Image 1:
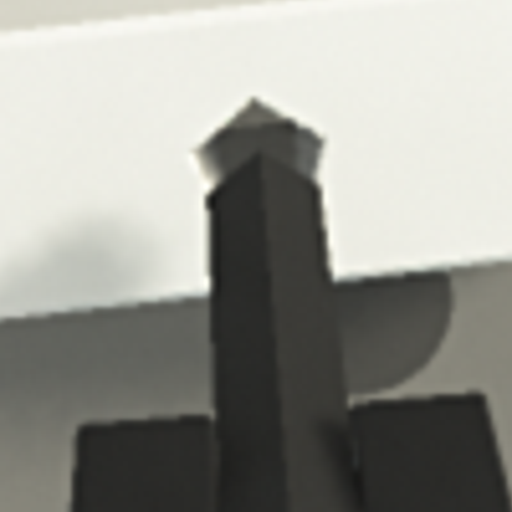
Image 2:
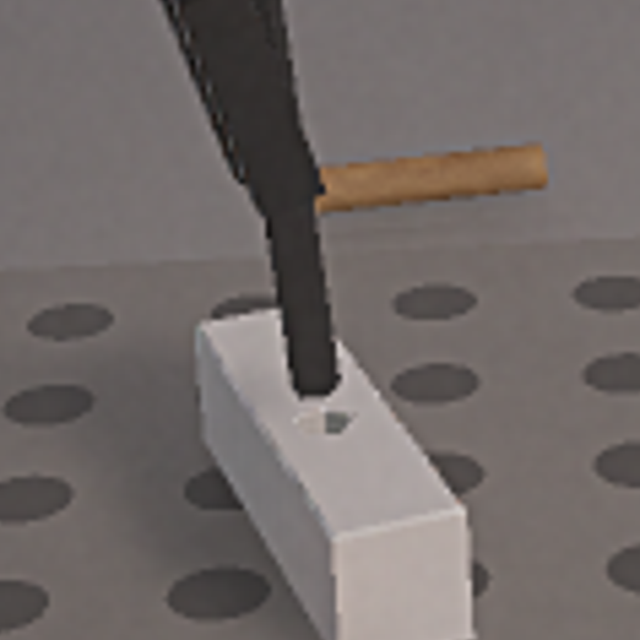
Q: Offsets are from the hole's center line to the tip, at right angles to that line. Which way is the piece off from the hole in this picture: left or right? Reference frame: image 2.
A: left
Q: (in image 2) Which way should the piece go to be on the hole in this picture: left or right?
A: right
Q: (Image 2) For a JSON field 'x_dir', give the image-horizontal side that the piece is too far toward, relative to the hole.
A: left
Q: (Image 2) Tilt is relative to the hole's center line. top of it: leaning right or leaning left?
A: left
